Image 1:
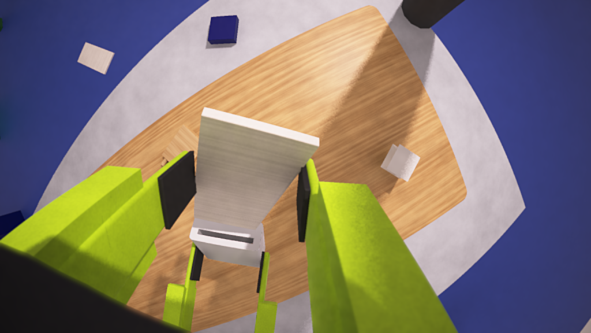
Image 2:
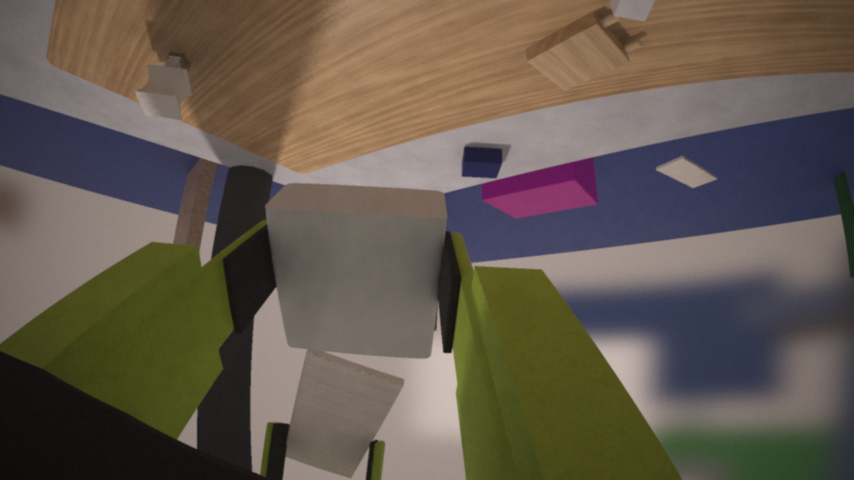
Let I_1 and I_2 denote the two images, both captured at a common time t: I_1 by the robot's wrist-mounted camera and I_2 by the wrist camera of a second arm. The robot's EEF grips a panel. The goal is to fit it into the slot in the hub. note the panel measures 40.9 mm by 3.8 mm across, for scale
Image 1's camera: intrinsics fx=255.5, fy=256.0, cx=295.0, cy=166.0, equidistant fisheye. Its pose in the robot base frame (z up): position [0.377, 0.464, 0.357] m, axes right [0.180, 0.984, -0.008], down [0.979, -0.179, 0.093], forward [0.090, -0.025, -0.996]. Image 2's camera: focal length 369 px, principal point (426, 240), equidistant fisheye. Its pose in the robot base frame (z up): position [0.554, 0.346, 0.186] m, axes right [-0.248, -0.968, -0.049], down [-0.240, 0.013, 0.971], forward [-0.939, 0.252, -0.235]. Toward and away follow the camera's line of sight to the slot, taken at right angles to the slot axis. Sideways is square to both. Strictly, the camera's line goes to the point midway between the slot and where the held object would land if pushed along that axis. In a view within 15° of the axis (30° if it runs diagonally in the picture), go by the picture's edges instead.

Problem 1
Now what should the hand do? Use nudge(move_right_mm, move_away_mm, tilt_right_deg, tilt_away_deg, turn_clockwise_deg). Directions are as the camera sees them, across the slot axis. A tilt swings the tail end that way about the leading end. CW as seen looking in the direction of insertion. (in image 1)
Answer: nudge(-4.4, -1.9, -13, 11, 4)
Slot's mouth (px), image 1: (224, 236)
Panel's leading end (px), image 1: (225, 221)
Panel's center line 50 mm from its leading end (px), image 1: (237, 187)
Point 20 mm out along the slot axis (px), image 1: (219, 225)
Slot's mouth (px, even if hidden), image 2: (359, 341)
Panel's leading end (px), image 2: (355, 366)
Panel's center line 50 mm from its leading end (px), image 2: (332, 428)
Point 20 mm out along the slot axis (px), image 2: (361, 377)
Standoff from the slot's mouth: 18.2 mm
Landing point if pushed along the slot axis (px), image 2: (353, 332)
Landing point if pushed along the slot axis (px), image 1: (229, 231)
